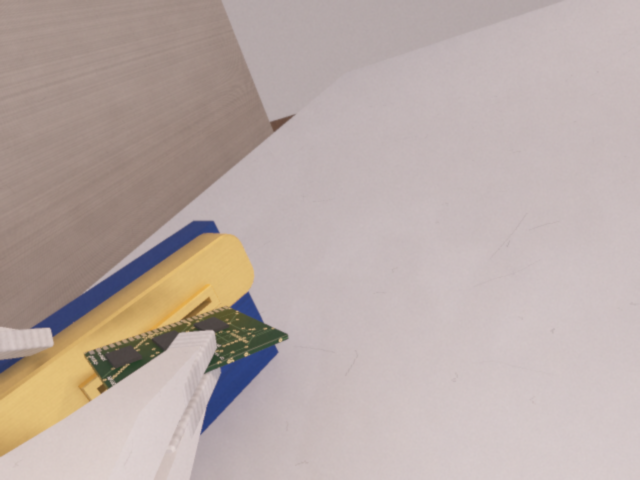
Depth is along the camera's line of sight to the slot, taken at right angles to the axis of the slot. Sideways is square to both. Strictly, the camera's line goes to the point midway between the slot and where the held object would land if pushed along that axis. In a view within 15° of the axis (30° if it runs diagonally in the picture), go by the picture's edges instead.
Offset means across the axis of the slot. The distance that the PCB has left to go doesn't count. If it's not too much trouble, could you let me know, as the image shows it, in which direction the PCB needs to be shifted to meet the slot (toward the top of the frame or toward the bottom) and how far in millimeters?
Toward the bottom of the frame, 4.0 mm

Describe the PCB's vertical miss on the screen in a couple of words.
Too far up

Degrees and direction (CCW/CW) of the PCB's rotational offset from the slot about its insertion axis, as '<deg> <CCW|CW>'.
19 CW

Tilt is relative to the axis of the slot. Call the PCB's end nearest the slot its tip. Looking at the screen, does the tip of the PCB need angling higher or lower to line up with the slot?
Lower

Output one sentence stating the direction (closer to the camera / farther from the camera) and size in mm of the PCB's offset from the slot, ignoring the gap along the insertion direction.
The PCB is 6.5 mm closer to the camera.

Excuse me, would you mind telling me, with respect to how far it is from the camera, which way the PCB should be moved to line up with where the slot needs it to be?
Farther from the camera

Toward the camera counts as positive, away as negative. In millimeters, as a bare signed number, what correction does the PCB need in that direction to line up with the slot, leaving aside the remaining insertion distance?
-6.5

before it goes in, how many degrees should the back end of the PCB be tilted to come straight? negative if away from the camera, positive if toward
-7°
